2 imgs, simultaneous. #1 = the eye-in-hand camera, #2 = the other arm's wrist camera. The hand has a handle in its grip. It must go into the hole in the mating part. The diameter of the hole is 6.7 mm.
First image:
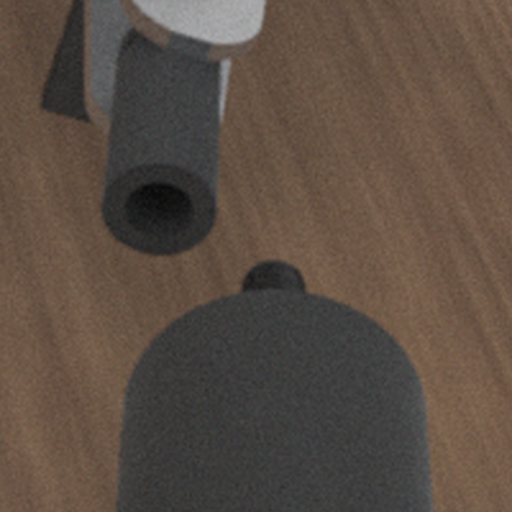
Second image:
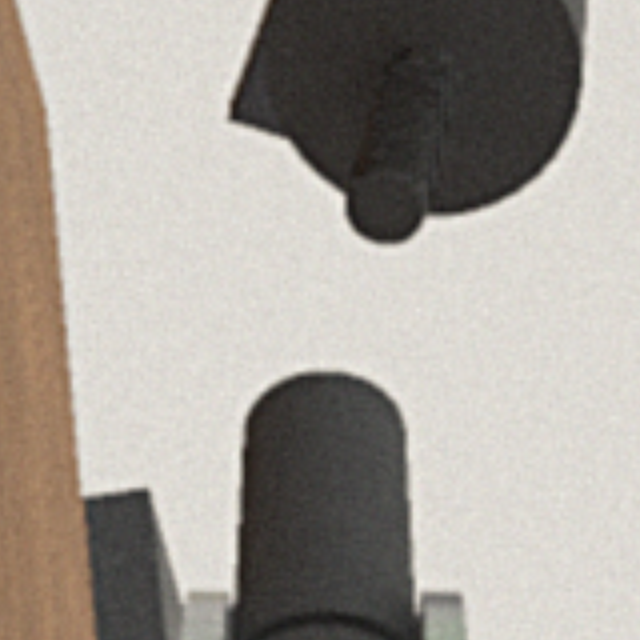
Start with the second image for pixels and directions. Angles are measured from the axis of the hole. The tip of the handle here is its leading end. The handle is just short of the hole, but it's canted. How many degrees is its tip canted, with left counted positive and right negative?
+9°

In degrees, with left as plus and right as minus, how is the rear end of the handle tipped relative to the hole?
-9°

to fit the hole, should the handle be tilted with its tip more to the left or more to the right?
right

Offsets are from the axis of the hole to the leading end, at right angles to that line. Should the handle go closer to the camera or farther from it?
Farther

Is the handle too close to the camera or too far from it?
Too close

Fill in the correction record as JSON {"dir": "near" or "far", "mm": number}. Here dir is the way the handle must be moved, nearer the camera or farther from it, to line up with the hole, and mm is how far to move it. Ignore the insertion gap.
{"dir": "far", "mm": 10.0}

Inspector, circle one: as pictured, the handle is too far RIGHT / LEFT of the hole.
Right

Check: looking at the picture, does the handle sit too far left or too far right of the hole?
Too far right

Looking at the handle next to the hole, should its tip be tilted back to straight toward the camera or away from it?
Its tip should be tilted back away from the camera.

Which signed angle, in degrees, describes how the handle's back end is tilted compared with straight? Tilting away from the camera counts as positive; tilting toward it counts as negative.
+4°
